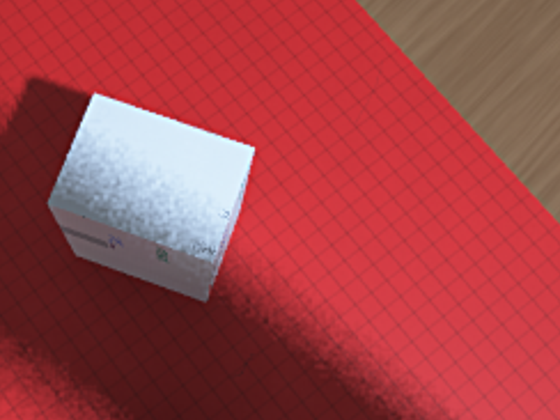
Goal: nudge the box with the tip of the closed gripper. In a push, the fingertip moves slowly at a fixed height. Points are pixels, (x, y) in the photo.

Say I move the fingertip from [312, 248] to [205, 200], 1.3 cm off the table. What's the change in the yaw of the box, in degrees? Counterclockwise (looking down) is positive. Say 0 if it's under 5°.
27
